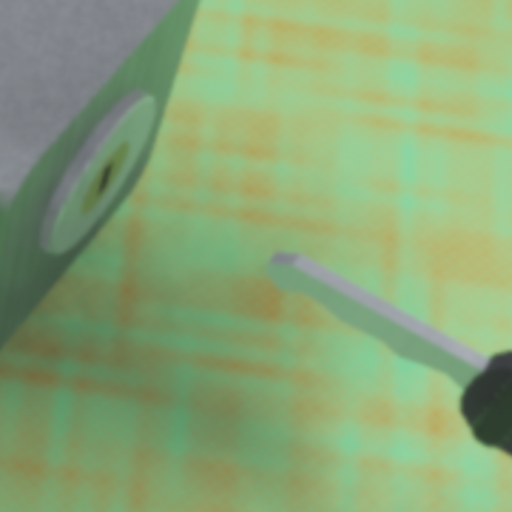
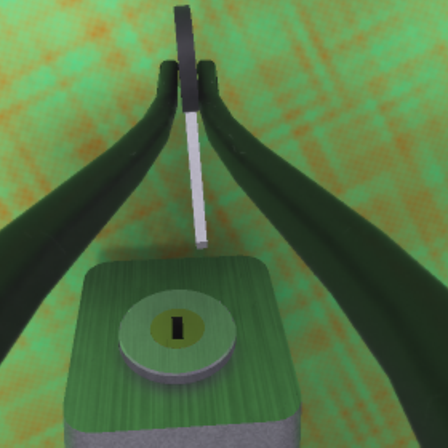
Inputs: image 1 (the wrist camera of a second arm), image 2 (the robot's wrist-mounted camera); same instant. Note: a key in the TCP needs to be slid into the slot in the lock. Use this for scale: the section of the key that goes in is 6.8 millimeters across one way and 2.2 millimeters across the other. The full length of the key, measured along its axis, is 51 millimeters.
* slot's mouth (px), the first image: (105, 178)
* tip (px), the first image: (269, 261)
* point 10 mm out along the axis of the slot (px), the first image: (161, 212)
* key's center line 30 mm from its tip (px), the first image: (469, 372)
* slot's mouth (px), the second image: (177, 327)
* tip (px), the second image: (201, 245)
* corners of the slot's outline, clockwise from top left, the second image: (171, 317), (182, 316), (183, 339), (172, 339)
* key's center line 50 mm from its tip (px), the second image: (182, 13)
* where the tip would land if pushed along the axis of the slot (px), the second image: (201, 363)
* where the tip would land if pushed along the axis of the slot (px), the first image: (98, 156)

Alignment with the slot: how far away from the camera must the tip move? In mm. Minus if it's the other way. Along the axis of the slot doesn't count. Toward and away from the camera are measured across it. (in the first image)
11.9

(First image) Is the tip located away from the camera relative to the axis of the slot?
no

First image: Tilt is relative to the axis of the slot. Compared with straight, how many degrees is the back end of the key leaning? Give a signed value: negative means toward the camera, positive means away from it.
+4°

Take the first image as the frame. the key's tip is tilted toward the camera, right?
yes

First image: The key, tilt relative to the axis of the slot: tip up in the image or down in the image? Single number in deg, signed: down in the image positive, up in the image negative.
2

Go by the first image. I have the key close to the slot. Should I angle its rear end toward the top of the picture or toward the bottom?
Bottom

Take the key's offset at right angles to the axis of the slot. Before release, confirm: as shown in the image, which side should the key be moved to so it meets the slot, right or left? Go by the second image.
Left

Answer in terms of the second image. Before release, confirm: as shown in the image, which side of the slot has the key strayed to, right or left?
Right
